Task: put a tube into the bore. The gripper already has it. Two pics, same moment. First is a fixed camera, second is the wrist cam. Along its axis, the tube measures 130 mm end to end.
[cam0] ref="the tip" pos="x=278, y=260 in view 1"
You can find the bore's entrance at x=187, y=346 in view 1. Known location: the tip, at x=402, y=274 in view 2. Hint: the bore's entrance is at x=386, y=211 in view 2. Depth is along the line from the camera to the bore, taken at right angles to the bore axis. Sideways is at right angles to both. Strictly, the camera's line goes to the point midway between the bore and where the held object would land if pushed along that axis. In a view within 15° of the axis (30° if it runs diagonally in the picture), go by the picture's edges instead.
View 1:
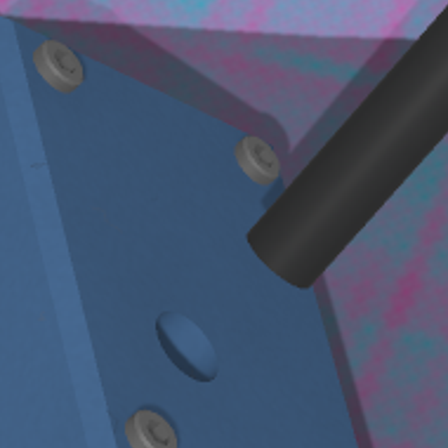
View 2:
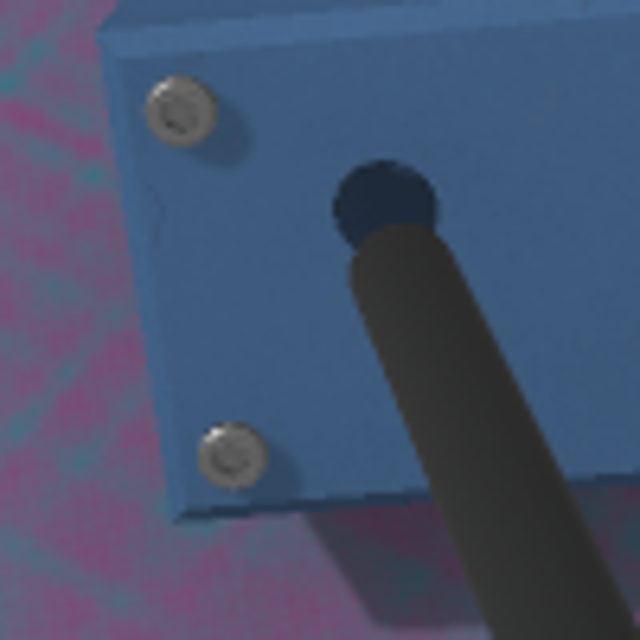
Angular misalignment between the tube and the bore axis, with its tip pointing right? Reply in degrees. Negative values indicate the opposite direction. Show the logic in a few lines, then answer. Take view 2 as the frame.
Tip at x=402, y=274
50 mm back along its center line: x=532, y=563
If it were straight, that would be at x=289, y=574
The difference has a component of 222.6 px right
At about 19.07 px/mm, that's 222.6 / 19.07 = 11.7 mm
Its tail end leans asin(11.7 / 50) = 14° that way, so its tip points left
Final answer: -14

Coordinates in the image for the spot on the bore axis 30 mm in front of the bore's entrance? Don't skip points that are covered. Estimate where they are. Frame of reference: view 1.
x=432, y=156

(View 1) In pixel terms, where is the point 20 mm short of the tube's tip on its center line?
x=428, y=90

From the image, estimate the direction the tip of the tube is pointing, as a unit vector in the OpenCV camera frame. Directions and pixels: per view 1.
[-0.68, 0.67, 0.31]

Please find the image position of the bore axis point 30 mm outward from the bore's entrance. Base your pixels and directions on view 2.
x=325, y=358

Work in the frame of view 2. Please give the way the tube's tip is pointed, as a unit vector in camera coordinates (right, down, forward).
[-0.25, -0.29, 0.92]

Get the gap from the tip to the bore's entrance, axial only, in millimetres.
11.2 mm

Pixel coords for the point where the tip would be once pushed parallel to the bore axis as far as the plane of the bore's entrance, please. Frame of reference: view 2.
x=421, y=222

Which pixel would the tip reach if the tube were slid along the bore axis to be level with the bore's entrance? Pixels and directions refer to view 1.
x=190, y=328

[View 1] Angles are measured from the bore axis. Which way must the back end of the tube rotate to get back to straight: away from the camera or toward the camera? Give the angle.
Toward the camera, 11°

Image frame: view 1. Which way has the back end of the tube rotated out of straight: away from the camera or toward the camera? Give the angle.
Away from the camera, 11°
